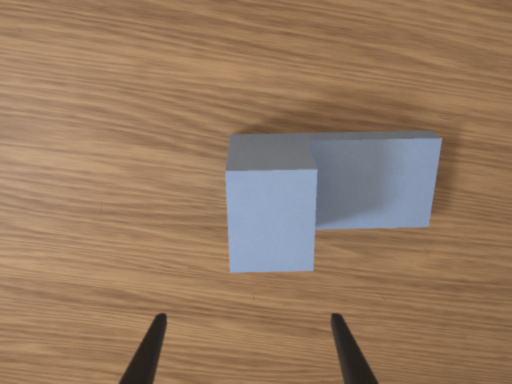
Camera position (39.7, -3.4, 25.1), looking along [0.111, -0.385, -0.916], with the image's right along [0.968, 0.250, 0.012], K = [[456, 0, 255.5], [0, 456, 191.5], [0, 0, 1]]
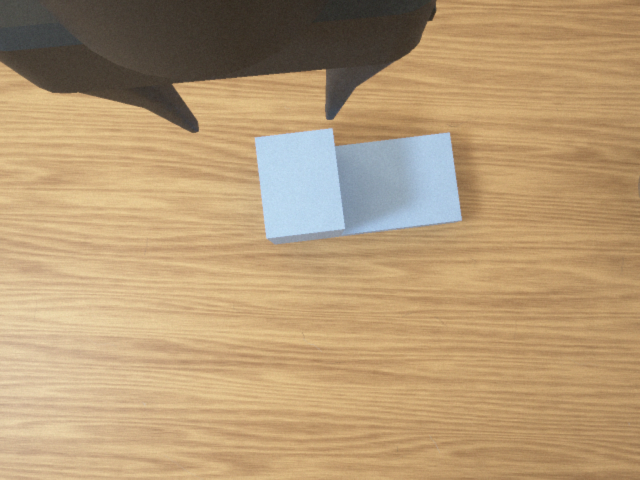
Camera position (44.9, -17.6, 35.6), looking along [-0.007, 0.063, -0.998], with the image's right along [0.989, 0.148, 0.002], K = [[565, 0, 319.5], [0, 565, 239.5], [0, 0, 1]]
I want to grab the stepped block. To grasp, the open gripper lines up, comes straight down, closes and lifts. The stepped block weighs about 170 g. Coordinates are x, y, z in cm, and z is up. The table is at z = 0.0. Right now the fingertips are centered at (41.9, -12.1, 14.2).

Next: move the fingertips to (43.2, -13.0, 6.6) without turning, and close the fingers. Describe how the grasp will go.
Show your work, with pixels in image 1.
Open fingertips: (219, 232) and (325, 232)
Their height above the table: 6.6 cm
Way in: clear.
Between the pads: nothing. They close 0.7 cm short of it.
Answer: The fingers miss it, and close on air.
